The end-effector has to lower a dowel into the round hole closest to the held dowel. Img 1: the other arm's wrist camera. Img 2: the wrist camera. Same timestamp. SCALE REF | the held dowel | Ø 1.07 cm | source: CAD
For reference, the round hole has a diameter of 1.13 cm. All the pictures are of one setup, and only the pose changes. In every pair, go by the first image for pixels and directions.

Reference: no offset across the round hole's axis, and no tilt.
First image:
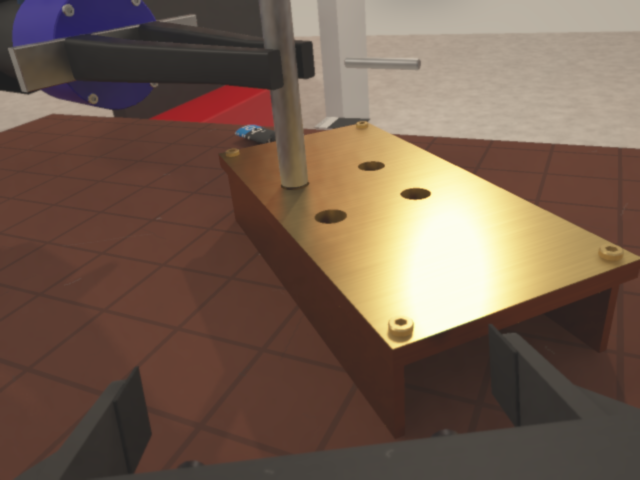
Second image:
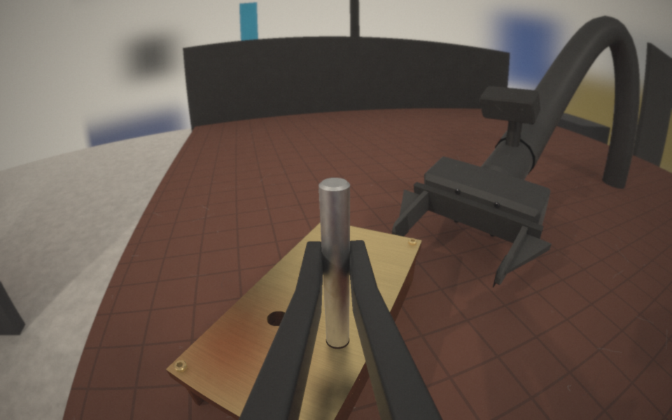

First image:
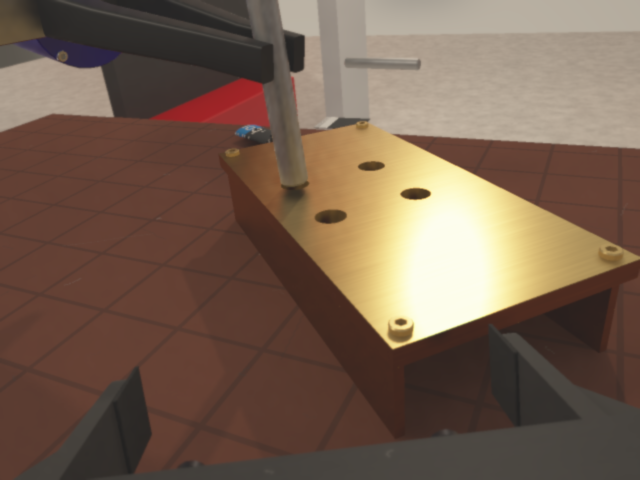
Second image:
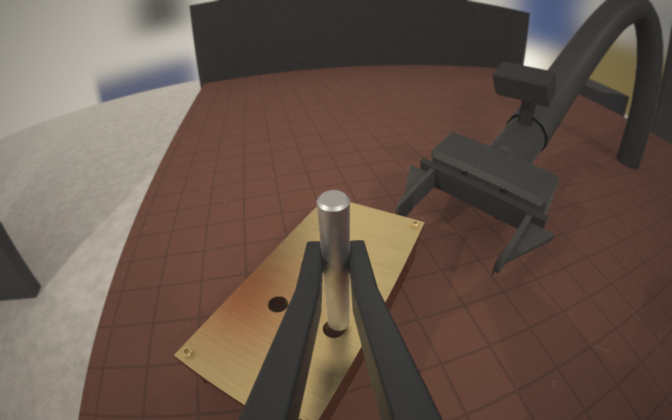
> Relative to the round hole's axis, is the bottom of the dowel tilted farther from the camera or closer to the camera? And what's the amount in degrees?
closer, 4.0°
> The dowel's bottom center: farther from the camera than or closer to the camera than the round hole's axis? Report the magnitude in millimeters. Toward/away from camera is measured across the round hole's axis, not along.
closer, 3.5 mm
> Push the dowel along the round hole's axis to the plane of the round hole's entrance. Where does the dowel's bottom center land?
(295, 187)

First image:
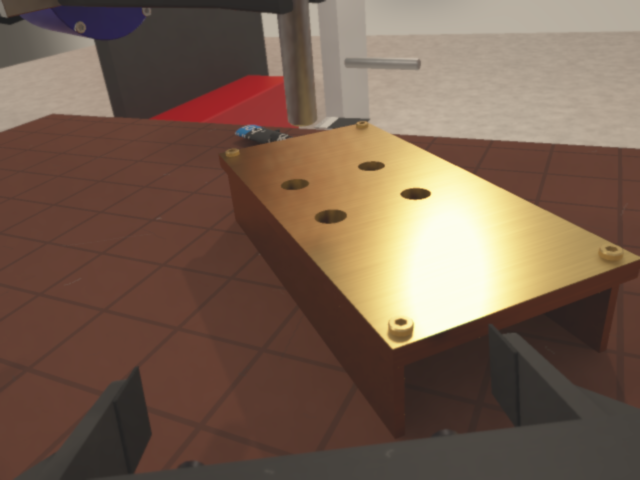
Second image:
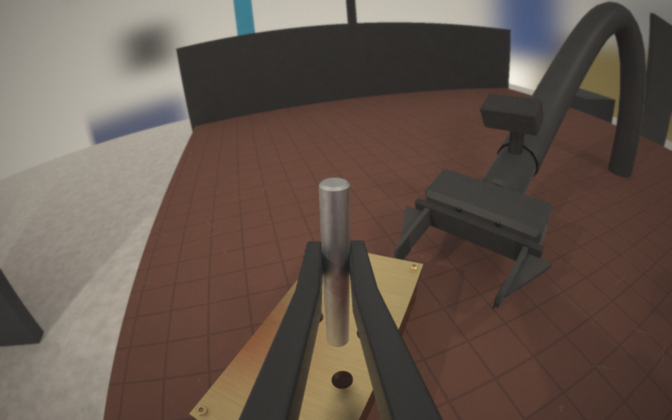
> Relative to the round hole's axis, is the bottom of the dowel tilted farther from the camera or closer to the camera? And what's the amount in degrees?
farther, 5.3°
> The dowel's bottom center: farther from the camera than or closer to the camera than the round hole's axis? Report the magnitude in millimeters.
closer, 5.0 mm
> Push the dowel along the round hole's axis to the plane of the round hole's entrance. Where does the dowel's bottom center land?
(309, 187)
